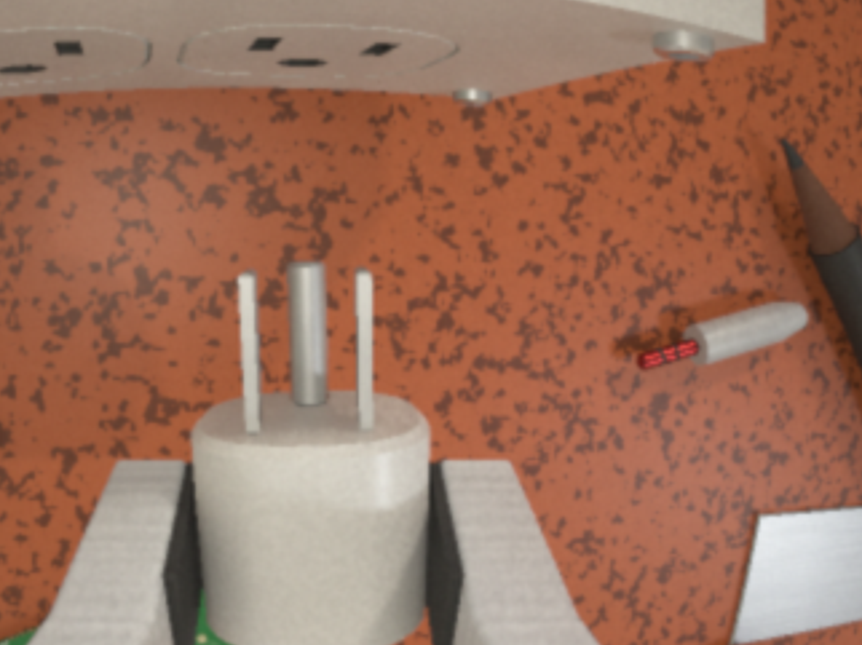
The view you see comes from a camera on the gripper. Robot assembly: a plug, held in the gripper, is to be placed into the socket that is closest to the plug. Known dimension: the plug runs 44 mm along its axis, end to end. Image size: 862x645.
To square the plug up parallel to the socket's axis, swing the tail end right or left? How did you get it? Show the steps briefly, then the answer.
Tip at [305, 265]
30 mm back along its center line: [312, 506]
If it were straight, that would be at [306, 507]
The difference has a component of 6.5 px right
At about 7.97 px/mm, that's 6.5 / 7.97 = 0.8 mm
Its tail end leans asin(0.8 / 30) = 2° that way, so its tip points left
Final answer: left
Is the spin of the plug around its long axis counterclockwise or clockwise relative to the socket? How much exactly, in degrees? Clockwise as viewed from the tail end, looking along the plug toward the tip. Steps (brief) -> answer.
Across its tip, its midline runs from [244, 267] to [366, 264]
Matched to the socket, that would run from [244, 268] to [364, 263]
So it's rolled about 12° counterclockwise
Final answer: counterclockwise, 12 deg
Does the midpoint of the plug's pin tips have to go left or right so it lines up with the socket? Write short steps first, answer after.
Tip at [305, 265], socket at [312, 54]
Gap along the axis ≈ 25.0 mm
Pushed straight in, it lands at [305, 54]
Its miss has a component of 7.3 px left
Scale that way ≈ 8.78 px/mm
Offset = 7.3 / 8.78 = 0.8 mm
Final answer: right
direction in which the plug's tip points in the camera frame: [-0.03, -0.93, -0.36]
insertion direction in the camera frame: [0.00, -0.94, -0.34]
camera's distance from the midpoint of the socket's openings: 10.1 cm
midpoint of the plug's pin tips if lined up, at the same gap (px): [312, 265]
